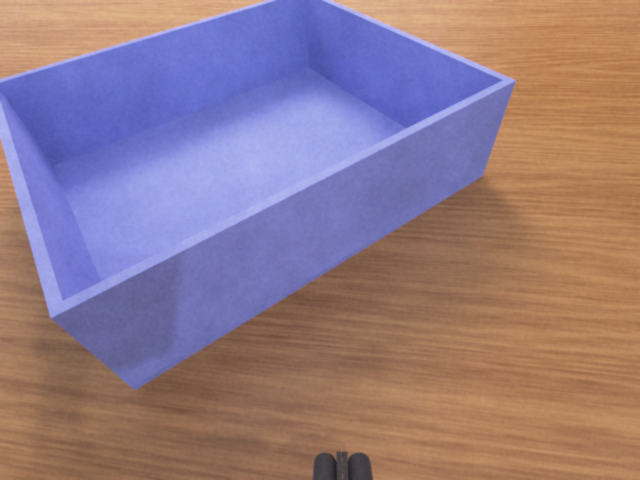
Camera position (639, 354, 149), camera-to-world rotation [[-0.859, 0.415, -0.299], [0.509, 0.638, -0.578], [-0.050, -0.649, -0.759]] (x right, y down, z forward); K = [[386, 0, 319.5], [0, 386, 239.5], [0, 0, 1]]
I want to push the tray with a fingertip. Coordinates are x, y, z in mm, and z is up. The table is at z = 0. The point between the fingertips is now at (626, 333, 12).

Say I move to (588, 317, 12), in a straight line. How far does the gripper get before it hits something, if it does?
All the way

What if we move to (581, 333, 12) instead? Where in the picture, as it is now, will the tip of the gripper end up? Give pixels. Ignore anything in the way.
(453, 388)

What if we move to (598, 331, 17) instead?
(411, 405)
